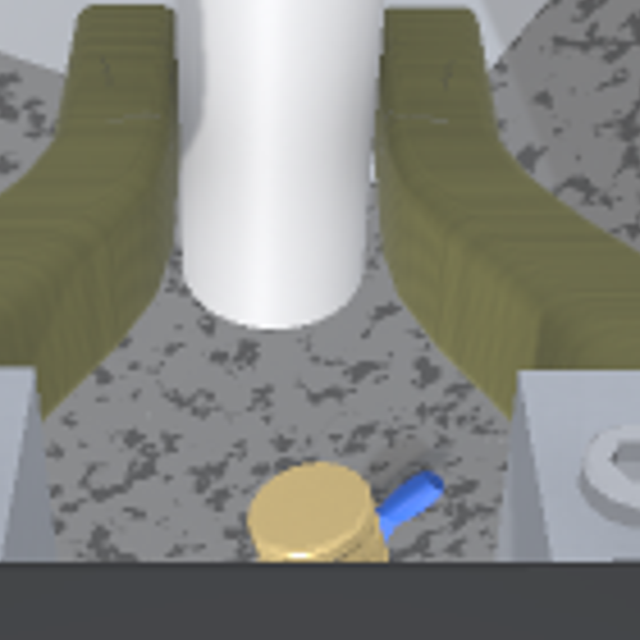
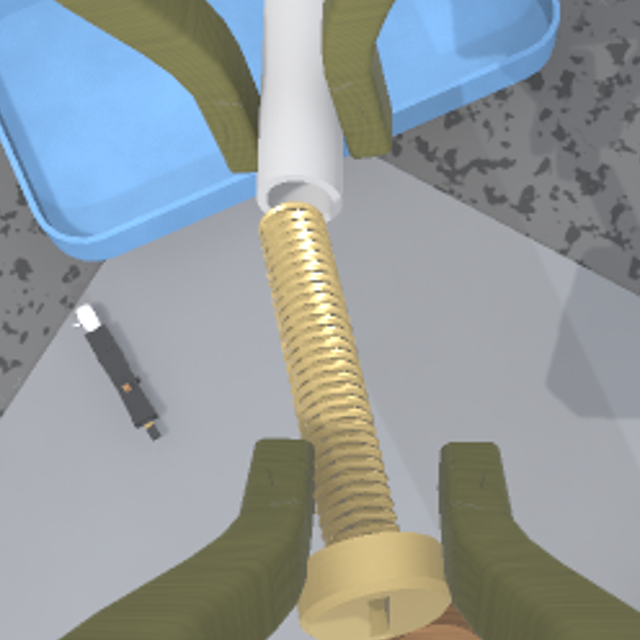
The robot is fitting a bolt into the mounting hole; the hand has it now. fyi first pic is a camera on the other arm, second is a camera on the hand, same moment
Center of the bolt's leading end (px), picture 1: x=308, y=504
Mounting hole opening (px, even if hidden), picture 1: x=272, y=263
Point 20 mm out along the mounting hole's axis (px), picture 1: x=267, y=433
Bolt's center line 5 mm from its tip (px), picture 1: x=322, y=549
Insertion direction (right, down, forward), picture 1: [0.03, -0.72, -0.69]
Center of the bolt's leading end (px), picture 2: x=291, y=225
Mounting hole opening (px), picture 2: x=299, y=201
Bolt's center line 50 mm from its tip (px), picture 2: x=360, y=531
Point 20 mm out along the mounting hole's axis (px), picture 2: x=296, y=315
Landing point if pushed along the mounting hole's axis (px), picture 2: x=294, y=147
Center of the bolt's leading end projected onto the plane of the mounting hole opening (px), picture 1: x=314, y=391
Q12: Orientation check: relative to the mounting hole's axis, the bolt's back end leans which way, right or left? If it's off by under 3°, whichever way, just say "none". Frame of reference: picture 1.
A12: Right
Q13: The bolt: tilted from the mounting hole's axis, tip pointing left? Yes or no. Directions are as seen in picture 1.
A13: Yes
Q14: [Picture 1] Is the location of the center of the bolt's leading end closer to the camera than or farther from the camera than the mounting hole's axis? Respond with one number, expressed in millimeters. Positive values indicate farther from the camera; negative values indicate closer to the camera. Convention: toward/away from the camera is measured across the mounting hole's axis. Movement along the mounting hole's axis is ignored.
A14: -12.8
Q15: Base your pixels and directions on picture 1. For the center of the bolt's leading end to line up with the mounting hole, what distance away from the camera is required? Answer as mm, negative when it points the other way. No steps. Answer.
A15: +12.8
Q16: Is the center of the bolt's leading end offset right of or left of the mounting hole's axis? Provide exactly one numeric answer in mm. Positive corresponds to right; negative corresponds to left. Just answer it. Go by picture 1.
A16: +3.5
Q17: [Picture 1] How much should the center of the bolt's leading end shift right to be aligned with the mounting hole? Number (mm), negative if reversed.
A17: -3.5
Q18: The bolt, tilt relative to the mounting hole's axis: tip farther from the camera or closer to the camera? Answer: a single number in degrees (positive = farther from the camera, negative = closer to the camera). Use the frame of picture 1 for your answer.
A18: +8
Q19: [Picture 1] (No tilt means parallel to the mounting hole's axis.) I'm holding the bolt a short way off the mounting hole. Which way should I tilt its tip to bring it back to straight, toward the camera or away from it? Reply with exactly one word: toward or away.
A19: toward
